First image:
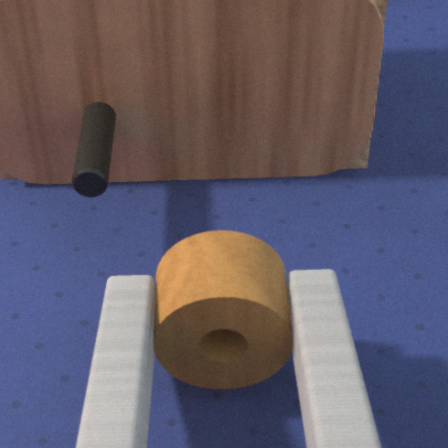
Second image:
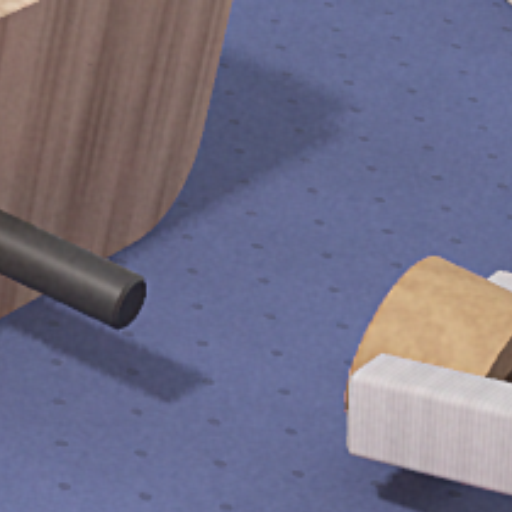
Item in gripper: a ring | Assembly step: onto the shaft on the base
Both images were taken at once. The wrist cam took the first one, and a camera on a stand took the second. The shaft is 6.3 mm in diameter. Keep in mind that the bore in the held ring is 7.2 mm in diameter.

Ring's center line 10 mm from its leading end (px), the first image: (222, 324)
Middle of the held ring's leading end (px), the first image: (220, 277)
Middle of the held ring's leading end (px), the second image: (393, 340)

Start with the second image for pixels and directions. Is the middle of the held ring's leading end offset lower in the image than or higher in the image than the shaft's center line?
Higher

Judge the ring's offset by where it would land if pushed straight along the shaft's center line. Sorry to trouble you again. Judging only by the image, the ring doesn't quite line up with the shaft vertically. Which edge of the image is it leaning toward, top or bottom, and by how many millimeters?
Top, 8.3 mm

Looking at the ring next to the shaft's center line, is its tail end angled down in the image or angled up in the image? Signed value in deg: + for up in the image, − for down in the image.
-1
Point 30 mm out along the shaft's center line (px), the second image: (374, 419)

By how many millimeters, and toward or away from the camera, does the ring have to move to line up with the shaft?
20.8 mm toward the camera.
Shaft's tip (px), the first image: (89, 184)
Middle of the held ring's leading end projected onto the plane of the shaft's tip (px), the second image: (232, 266)
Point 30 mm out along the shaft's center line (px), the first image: (70, 307)
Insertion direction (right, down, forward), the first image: [0.02, -0.66, 0.75]
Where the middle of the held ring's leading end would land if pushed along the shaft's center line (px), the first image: (217, 195)
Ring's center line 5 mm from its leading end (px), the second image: (433, 359)
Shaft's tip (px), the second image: (132, 304)
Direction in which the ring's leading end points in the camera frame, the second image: [-0.78, -0.47, 0.41]
